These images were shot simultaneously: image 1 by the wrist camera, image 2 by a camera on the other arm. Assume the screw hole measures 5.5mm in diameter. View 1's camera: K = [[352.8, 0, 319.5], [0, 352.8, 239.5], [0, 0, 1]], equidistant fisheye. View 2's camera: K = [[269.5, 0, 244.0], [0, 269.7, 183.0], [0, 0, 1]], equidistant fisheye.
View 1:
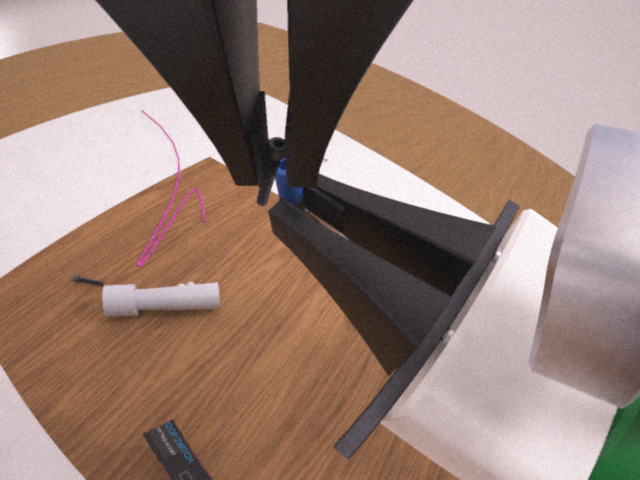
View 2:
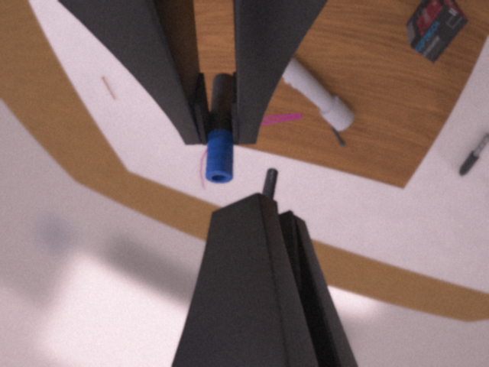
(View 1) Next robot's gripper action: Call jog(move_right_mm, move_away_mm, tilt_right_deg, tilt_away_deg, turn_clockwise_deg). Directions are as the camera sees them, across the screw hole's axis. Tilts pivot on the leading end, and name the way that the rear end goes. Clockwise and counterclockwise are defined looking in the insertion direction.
jog(11.0, 15.9, -19, 6, 0)
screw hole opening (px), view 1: x=285, y=164
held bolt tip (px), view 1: x=261, y=201
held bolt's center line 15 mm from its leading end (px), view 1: x=270, y=172
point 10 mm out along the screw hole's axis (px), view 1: x=282, y=144
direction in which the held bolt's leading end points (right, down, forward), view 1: [-0.30, 0.52, 0.80]
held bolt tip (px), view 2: x=272, y=171
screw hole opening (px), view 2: x=219, y=178
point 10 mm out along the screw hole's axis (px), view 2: x=218, y=205
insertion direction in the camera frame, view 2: [-0.01, -0.91, 0.41]
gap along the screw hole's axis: 0.07 cm
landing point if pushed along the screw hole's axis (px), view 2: x=272, y=169
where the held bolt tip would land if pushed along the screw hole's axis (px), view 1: x=262, y=203

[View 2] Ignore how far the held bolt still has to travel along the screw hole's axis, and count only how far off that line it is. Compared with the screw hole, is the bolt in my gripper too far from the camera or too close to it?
It's too close to the camera.

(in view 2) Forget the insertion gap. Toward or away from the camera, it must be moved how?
Away from the camera
